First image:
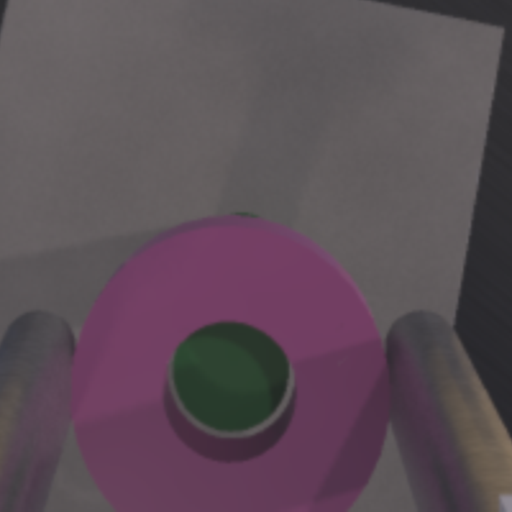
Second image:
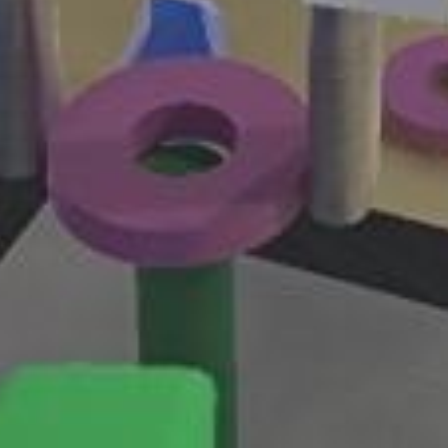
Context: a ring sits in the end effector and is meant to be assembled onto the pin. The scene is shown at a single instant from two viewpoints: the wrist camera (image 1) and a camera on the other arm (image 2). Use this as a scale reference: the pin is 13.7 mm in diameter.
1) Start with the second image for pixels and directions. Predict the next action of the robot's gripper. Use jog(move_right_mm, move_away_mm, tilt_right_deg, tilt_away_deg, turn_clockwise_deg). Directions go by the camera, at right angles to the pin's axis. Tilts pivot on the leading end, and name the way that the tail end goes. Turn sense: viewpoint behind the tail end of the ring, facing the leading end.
jog(-0.1, 0.0, 0, 0, 0)
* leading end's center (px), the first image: (231, 371)
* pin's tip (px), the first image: (230, 370)
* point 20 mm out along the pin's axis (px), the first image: (223, 443)
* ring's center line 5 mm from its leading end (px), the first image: (229, 387)
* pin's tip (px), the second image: (182, 176)
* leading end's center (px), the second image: (182, 175)
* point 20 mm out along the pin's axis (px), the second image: (178, 56)
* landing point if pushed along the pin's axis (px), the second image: (182, 176)
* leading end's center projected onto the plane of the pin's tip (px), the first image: (231, 370)

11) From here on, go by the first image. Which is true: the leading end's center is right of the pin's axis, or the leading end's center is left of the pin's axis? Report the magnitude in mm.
0 mm
